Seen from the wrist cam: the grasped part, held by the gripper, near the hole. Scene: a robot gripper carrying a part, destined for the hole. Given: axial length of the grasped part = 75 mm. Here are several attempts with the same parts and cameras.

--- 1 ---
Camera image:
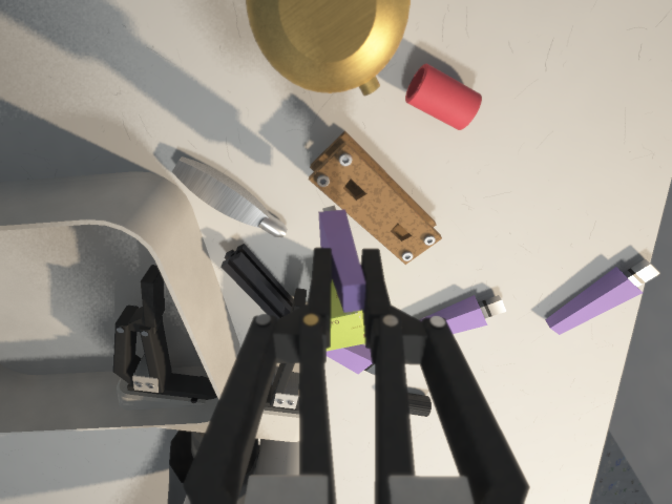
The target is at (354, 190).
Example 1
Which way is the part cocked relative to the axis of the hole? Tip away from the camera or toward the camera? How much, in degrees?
away, 7 deg
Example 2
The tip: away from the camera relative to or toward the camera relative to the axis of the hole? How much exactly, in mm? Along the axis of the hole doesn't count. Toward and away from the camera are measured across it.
away, 12 mm
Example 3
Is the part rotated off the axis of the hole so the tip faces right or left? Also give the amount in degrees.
left, 8 deg
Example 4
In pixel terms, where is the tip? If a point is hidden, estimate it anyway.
(328, 216)
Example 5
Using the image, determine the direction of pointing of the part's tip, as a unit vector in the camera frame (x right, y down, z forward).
[-0.14, -0.49, 0.86]

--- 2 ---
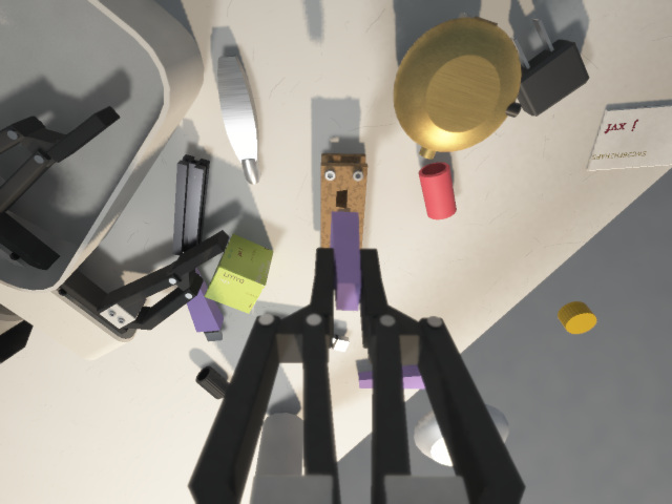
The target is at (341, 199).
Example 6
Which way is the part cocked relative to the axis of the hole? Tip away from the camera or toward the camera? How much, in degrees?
away, 7 deg
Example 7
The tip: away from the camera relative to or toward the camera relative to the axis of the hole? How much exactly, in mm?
toward, 3 mm
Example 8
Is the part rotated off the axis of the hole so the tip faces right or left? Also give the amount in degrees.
0 deg
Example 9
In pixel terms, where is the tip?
(343, 217)
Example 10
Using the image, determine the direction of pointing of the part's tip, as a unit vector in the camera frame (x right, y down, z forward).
[-0.01, -0.47, 0.88]

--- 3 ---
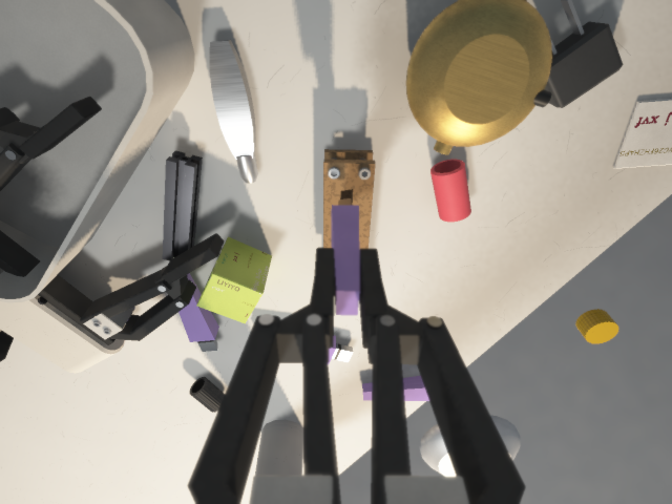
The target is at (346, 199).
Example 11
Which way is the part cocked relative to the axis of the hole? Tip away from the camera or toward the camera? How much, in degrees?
0 deg
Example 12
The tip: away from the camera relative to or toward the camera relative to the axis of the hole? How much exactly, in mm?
0 mm
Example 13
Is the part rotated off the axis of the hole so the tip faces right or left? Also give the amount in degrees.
0 deg
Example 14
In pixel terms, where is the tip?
(344, 208)
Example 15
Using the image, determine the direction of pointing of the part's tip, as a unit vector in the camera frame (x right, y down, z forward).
[0.00, -0.57, 0.82]

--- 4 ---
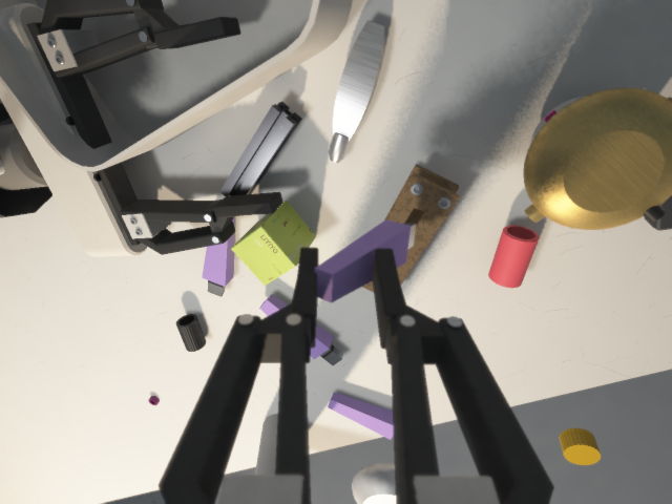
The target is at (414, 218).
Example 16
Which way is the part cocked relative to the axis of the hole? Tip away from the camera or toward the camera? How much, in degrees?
away, 6 deg
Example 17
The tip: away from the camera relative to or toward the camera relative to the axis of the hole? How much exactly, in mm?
away, 2 mm
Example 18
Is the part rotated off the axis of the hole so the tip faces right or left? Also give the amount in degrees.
right, 21 deg
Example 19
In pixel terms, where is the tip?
(409, 233)
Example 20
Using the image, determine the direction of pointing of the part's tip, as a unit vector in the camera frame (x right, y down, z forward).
[0.58, -0.30, 0.76]

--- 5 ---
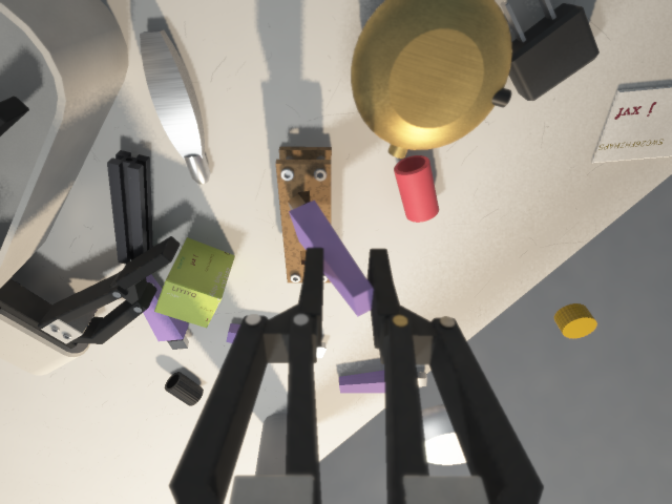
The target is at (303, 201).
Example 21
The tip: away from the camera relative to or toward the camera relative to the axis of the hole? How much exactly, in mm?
away, 1 mm
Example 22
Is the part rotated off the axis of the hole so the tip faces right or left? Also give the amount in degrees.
left, 24 deg
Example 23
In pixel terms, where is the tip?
(295, 205)
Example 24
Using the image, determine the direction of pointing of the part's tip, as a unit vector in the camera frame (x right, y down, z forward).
[-0.43, -0.57, 0.70]

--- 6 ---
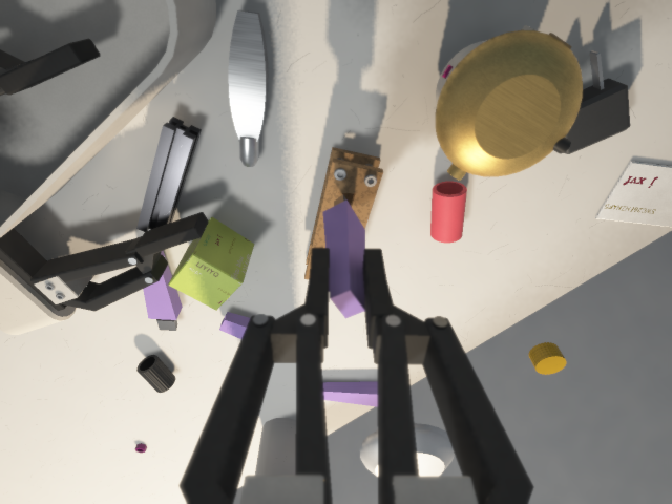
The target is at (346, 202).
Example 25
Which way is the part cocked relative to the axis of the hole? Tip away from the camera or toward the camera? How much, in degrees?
0 deg
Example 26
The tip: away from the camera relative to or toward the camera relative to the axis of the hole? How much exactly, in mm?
toward, 1 mm
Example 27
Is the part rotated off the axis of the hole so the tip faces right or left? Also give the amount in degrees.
0 deg
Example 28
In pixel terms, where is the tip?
(343, 205)
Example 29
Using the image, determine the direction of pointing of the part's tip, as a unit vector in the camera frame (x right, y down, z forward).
[0.00, -0.59, 0.81]

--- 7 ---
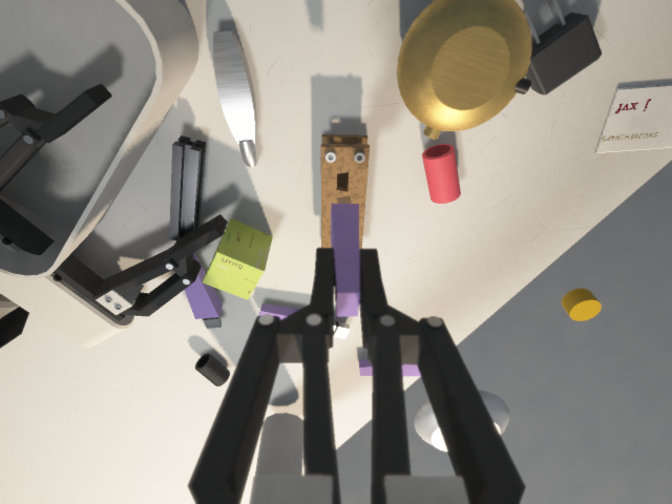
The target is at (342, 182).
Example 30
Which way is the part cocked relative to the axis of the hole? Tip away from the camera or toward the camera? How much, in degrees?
0 deg
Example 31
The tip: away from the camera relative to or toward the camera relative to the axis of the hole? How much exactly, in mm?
0 mm
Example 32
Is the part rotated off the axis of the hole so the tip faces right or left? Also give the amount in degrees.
0 deg
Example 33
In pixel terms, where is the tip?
(343, 205)
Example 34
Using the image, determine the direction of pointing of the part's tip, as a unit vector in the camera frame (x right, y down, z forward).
[0.00, -0.59, 0.81]

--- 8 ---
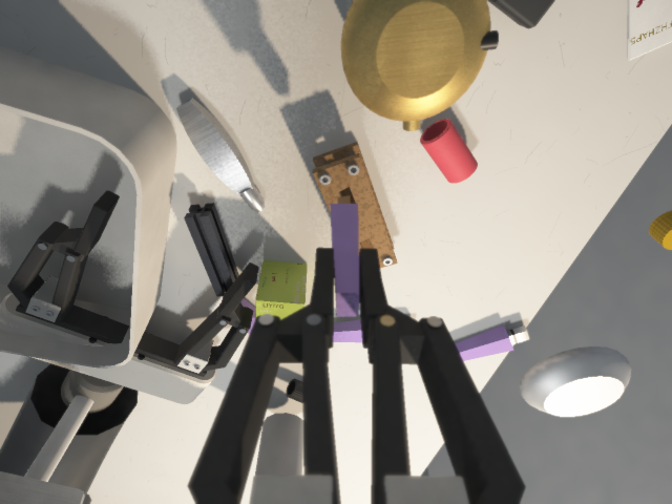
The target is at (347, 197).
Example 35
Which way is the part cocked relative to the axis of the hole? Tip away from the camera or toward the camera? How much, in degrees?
away, 3 deg
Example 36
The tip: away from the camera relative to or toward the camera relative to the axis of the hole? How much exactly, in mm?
toward, 5 mm
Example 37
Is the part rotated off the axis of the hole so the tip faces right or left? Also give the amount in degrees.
right, 1 deg
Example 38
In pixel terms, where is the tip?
(343, 205)
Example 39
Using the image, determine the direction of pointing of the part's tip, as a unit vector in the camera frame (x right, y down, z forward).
[0.00, -0.59, 0.81]
